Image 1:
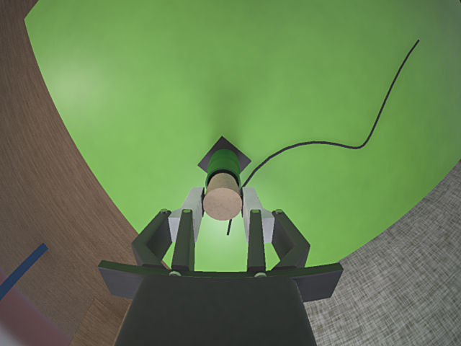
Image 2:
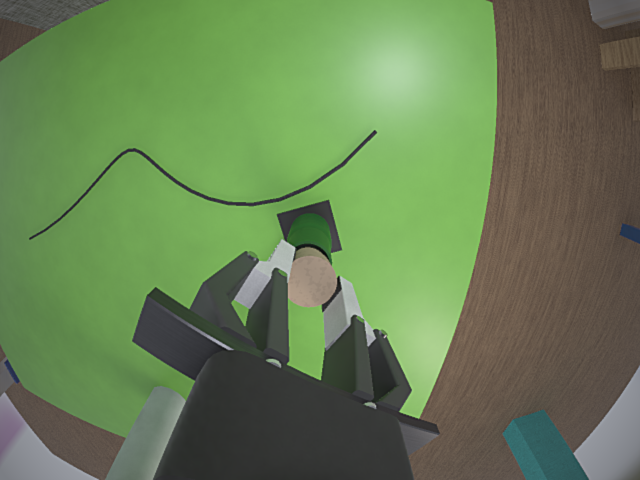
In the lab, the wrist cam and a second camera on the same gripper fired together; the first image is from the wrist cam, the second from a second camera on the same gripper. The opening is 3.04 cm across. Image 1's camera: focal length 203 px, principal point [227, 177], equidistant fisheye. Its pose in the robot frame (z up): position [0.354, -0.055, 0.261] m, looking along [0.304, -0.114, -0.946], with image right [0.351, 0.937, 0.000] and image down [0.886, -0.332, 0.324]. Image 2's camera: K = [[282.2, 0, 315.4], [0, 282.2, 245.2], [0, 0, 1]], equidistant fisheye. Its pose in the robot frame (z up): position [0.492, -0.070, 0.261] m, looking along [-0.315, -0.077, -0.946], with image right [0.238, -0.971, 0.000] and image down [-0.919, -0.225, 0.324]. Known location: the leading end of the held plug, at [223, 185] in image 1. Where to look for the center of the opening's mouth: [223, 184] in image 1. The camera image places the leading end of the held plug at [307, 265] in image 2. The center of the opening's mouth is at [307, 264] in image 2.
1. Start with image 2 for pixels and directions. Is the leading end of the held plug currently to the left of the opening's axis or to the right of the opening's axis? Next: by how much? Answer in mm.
0.0 mm
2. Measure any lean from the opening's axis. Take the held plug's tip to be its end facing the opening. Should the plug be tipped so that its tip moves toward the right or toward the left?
Its tip should move toward the right.
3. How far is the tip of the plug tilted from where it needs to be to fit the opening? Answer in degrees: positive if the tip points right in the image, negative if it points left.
-3°
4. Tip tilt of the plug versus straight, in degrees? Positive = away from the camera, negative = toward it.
+6°
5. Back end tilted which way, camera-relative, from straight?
Toward the camera.
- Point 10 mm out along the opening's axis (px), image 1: [222, 188]
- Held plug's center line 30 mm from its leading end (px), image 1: [222, 202]
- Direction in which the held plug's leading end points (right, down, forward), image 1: [-0.01, -0.43, 0.90]
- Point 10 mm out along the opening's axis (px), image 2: [307, 270]
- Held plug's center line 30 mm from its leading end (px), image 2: [309, 280]
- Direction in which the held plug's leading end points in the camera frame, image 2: [-0.06, -0.22, 0.97]
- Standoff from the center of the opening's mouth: 1.6 mm
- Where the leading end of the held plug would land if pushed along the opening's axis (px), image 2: [307, 264]
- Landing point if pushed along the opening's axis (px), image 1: [223, 184]
